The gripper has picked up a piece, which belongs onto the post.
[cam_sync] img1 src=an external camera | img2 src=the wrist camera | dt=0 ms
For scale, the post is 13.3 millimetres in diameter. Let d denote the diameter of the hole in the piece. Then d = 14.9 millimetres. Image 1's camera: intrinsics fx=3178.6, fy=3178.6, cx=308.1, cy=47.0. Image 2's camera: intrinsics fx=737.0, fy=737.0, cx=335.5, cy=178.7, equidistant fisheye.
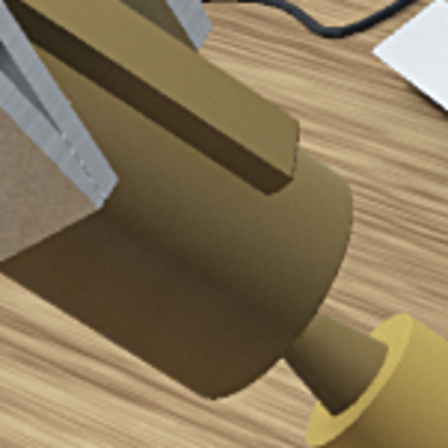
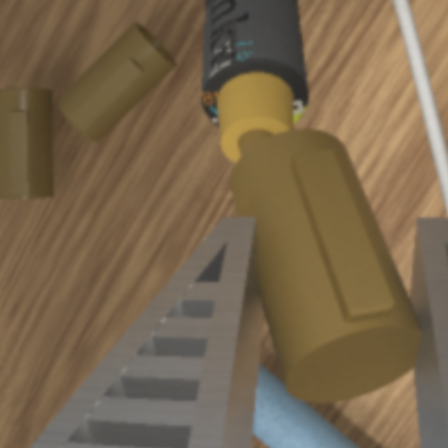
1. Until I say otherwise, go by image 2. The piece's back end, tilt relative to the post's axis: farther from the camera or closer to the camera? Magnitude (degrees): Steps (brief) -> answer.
If it were straight, the piece would be seen about 49° from end-on
It's seen about 49° from end-on
Its back end leans 49 - 49 = 0°
Answer: 0 degrees
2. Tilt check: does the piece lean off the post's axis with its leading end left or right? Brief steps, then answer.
Leading end at (289, 172)
30 mm back along its center line: (349, 343)
If it were straight, that would be at (306, 351)
The difference has a component of 43.3 px right
At about 7.94 px/mm, that's 43.3 / 7.94 = 5.5 mm
Its back end leans asin(5.5 / 30) = 11° that way, so its leading end points left
Answer: left
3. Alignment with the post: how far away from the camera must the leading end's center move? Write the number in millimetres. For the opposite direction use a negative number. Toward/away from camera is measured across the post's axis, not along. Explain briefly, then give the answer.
Image 2: leading end at (289, 172), post at (258, 173)
Image 1: leading end at (271, 286), post at (289, 325)
Let g be the gap along the axis, d the offset away from image 2's camera, and s the offset to the right in image 2
s ≈ 4.8 mm
In image 2 it looks 0.2 mm out along the axis: 0.75 g + 0.66 d - 0.02 s = 0.2
In image 1 it looks -1.4 mm across the axis (down is positive): 0.85 d + 0.53 s = -1.4
Solving: g = 4.5 mm, d = -4.6 mm
Answer: +4.6
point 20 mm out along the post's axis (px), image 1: (75, 158)
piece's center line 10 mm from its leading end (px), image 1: (160, 214)
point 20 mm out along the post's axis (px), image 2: (264, 279)
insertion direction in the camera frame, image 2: [-0.11, -0.75, 0.65]
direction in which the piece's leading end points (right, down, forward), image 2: [-0.29, -0.72, 0.63]
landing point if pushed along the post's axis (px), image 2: (288, 151)
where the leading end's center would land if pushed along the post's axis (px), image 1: (320, 323)
